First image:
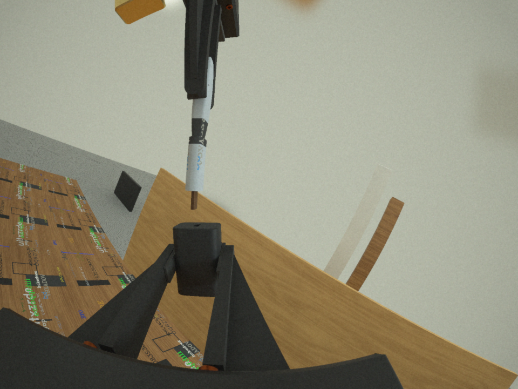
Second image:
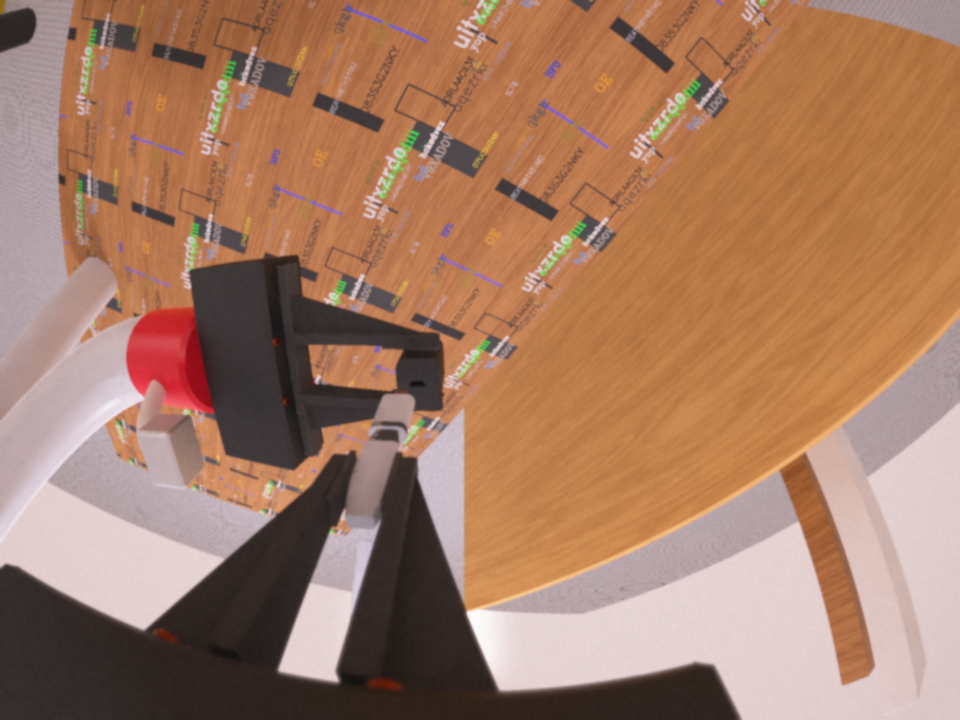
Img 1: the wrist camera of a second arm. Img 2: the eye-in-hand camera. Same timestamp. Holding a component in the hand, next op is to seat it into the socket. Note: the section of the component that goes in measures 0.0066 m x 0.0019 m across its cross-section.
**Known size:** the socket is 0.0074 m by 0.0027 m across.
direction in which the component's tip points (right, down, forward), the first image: [-0.07, 1.00, 0.05]
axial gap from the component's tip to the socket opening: 9.2 mm
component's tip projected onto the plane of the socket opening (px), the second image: (404, 384)
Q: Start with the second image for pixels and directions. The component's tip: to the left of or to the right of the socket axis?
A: left
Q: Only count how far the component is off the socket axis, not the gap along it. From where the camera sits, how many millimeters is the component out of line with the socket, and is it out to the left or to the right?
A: 5.6 mm, to the left
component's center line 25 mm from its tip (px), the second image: (392, 420)
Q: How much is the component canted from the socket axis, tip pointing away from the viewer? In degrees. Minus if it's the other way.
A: -4
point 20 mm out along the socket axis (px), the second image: (412, 401)
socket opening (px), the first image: (196, 225)
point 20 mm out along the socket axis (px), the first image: (195, 187)
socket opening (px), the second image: (417, 383)
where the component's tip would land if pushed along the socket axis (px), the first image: (194, 227)
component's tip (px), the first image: (193, 209)
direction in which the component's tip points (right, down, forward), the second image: [0.00, -0.37, 0.93]
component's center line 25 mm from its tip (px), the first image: (196, 159)
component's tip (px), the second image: (401, 391)
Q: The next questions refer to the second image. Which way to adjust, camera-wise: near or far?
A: Near.
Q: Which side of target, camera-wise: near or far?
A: Far.
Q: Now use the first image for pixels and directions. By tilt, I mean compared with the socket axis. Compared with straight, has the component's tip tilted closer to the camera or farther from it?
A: Farther from the camera.
